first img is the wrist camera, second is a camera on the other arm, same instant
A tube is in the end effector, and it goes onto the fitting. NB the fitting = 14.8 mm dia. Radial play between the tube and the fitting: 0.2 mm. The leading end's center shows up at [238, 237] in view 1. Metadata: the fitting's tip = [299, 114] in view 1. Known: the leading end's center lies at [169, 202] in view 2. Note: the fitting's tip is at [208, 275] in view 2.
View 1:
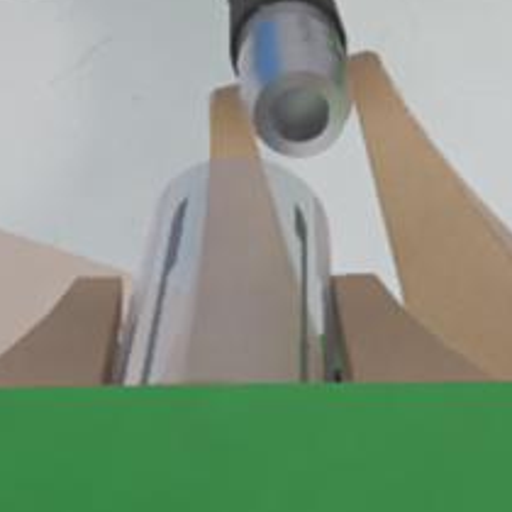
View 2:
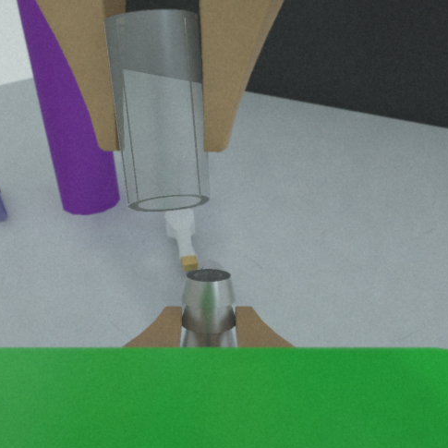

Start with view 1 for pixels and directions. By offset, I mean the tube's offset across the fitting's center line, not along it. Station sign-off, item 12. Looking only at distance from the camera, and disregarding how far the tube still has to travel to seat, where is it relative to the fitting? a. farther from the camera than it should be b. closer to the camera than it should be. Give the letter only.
a

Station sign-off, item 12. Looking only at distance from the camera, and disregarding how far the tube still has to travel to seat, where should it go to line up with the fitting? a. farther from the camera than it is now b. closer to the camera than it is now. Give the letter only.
b

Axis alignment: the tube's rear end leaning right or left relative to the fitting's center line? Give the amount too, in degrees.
left, 4°

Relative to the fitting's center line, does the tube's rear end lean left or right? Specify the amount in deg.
left, 4°

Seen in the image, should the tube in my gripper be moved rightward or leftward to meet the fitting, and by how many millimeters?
Rightward, 8.4 mm

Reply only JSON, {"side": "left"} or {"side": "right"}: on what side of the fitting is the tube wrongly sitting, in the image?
{"side": "left"}

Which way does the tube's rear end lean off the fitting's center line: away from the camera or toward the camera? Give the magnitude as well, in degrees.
away, 4°

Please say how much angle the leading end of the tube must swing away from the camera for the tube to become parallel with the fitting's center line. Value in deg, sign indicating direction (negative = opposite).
4
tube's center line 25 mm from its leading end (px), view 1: [225, 370]
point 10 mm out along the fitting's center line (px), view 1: [304, 144]
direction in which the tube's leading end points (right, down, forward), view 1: [0.04, -0.40, 0.92]
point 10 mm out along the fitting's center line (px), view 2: [208, 237]
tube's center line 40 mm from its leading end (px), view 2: [151, 20]
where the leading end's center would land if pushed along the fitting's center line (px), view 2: [171, 280]
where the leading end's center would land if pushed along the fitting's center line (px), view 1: [236, 169]

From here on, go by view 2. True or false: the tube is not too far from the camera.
True

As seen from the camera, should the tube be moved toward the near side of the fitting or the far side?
far
